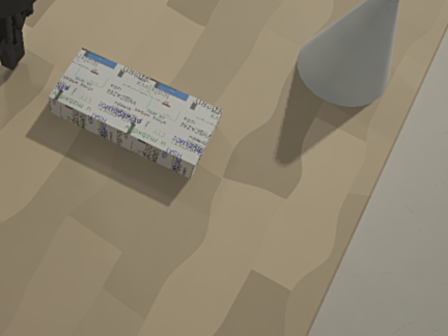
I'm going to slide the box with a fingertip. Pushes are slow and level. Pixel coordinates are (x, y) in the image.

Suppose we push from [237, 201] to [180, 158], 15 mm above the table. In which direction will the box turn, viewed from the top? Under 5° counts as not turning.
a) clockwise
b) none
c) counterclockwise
b
